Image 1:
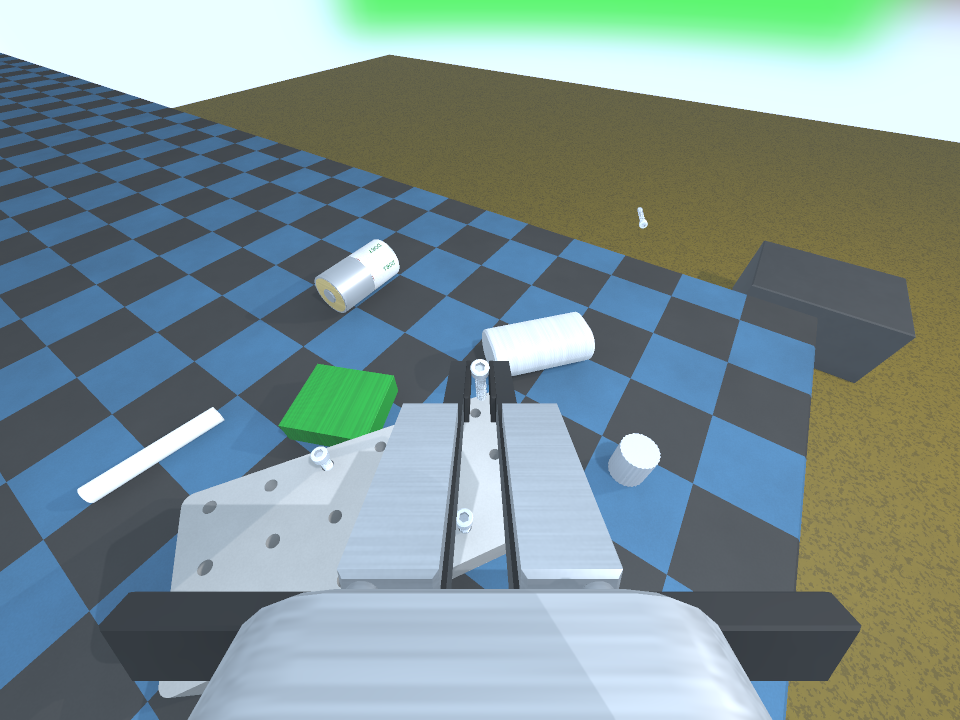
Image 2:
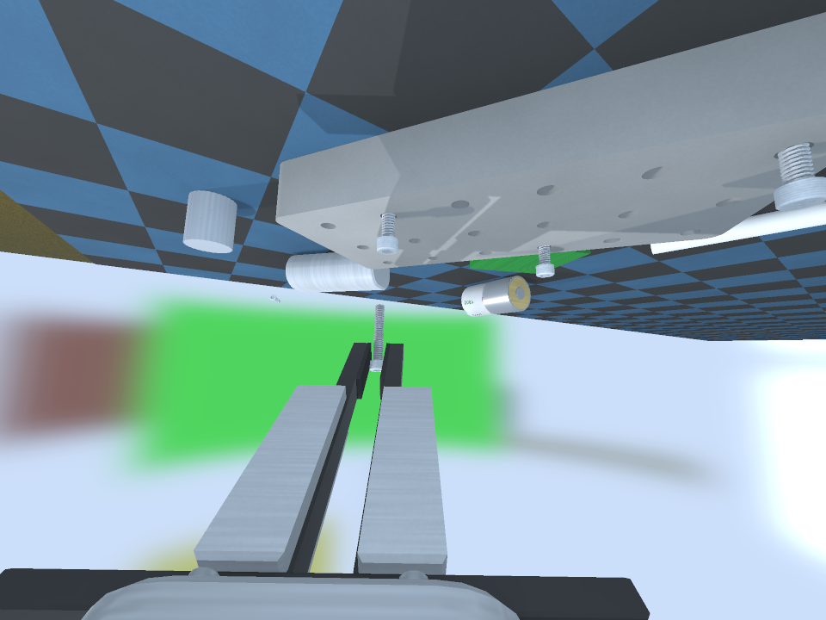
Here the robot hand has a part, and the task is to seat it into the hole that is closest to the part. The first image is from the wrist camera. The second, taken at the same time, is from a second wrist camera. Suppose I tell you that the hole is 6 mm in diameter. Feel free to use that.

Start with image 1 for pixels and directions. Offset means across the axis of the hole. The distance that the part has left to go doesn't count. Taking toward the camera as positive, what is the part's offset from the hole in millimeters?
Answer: 6.1 mm

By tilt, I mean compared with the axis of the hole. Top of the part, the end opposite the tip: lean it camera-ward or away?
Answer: Away

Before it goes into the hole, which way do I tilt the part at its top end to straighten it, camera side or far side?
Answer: Far side

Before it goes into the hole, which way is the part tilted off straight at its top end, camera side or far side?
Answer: Camera side

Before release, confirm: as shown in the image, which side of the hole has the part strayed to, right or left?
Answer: Right

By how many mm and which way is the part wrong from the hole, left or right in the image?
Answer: 3.2 mm right

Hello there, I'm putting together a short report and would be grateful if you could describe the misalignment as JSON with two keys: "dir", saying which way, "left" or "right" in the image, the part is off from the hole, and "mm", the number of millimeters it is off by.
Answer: {"dir": "right", "mm": 3.2}
